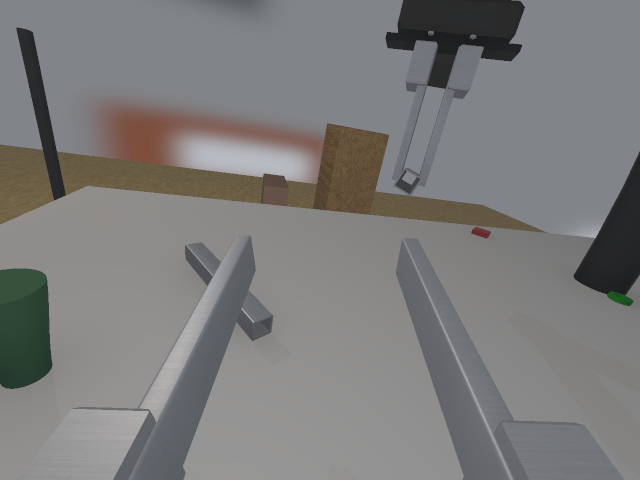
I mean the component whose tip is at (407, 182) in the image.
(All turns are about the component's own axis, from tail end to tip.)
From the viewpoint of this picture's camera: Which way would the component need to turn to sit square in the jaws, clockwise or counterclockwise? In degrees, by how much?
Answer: Counterclockwise, 17.8°
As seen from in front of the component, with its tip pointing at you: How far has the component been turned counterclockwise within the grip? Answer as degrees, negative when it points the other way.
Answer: -17.8
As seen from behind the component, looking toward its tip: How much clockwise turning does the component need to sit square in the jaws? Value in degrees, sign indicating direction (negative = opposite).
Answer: 17.8
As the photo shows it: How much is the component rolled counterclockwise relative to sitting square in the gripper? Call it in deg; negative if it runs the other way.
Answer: -17.8
